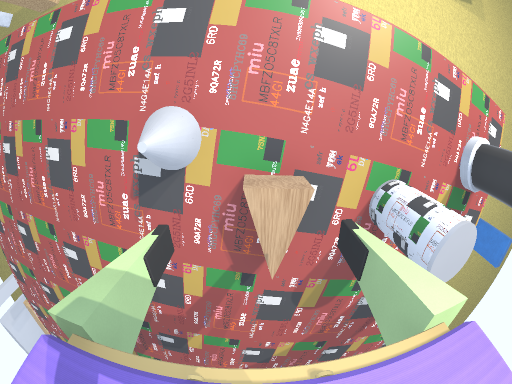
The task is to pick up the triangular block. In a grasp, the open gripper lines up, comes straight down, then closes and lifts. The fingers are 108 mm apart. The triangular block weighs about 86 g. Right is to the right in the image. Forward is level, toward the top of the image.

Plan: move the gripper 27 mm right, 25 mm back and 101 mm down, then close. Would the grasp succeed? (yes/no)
yes

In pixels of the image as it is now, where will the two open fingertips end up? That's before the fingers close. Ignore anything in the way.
[229, 209] and [325, 206]
